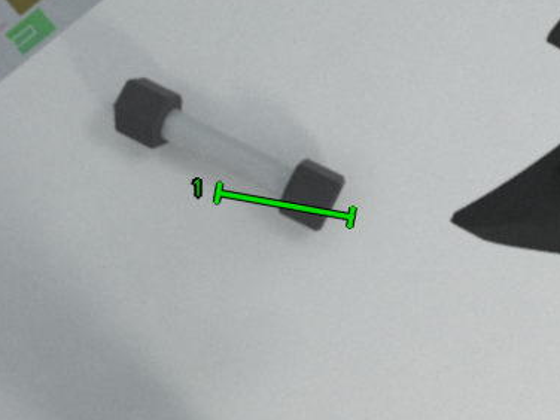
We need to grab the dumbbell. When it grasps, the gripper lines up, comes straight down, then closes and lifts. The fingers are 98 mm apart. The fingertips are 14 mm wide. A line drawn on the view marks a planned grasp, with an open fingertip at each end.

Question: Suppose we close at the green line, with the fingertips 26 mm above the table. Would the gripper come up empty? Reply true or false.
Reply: true
